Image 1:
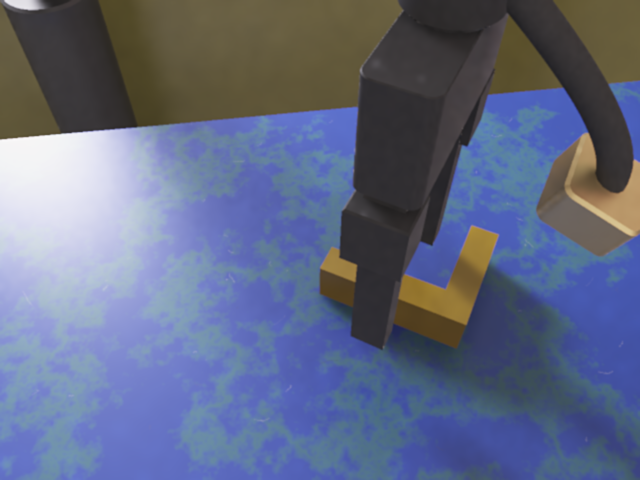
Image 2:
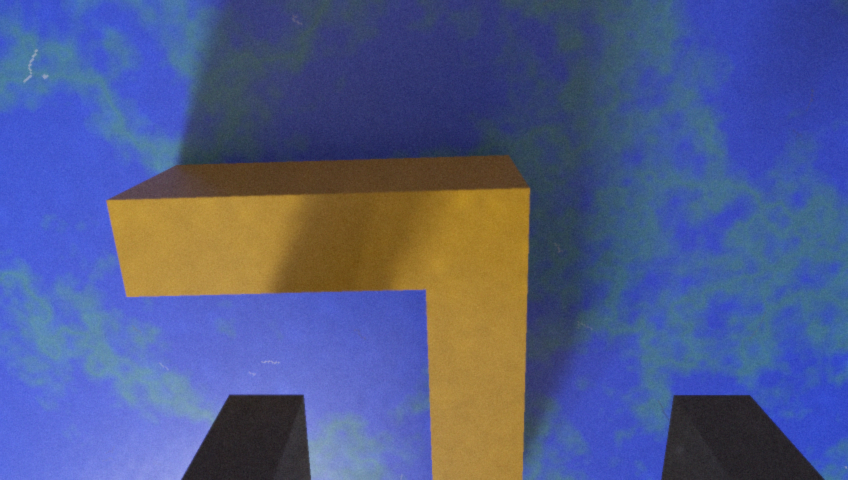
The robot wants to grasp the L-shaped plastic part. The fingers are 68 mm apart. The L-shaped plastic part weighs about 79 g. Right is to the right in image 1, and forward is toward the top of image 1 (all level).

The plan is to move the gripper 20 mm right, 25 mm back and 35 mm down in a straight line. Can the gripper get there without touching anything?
No
